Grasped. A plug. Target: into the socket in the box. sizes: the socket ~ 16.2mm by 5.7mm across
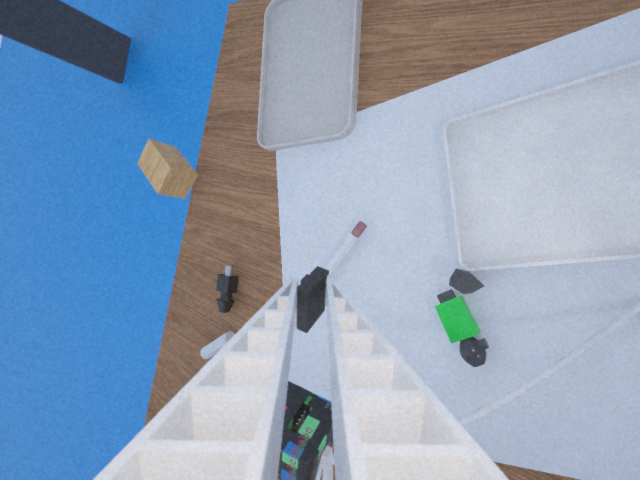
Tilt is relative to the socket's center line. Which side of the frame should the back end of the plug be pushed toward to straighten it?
Right
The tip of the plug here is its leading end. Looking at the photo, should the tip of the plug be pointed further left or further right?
It should be pointed further left.
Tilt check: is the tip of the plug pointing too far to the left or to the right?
right
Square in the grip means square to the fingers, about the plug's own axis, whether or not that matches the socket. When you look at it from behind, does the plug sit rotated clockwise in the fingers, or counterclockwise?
clockwise
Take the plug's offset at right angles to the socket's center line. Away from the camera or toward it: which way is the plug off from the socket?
away
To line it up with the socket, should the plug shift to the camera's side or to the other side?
the camera's side
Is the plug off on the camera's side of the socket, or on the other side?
the other side
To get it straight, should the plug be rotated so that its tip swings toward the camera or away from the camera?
Toward the camera
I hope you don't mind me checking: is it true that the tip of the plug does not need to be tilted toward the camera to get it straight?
No
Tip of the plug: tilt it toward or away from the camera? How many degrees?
Toward, 8°
